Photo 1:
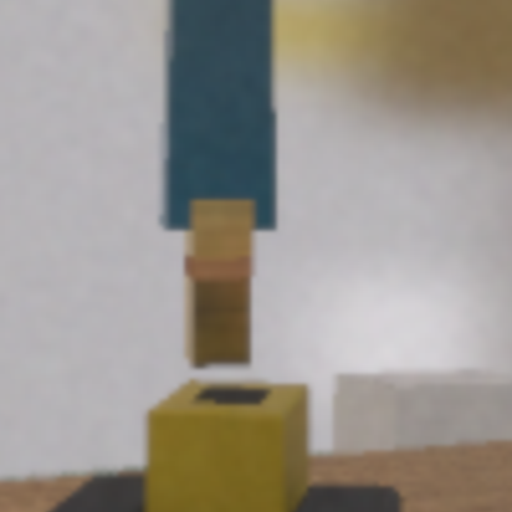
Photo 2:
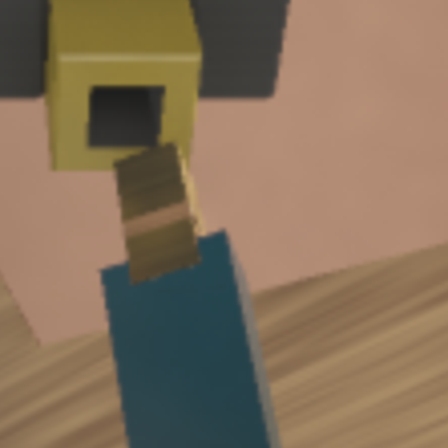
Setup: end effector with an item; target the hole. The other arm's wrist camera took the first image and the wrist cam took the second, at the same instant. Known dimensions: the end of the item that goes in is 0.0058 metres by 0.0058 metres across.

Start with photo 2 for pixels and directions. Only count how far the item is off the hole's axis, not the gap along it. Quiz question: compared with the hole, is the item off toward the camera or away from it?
Away from it
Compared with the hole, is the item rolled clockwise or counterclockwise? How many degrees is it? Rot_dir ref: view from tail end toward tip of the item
24 degrees counterclockwise
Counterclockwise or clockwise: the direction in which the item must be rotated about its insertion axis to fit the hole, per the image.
clockwise
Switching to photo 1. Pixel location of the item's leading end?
(217, 361)
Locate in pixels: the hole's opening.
(232, 395)
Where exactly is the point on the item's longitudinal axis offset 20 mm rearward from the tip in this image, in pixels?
(218, 161)
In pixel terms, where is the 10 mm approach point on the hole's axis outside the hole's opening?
(233, 291)
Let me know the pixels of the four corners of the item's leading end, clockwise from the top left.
(183, 356), (240, 354), (251, 365), (191, 368)
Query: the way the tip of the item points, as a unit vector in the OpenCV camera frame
[-0.02, 1.00, 0.06]
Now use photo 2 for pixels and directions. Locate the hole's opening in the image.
(125, 117)
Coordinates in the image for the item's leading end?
(154, 173)
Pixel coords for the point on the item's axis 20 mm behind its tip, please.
(183, 329)
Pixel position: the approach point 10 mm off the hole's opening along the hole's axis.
(136, 186)
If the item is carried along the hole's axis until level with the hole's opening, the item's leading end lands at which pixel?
(151, 158)
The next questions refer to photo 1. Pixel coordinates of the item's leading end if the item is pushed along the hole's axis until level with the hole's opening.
(216, 384)
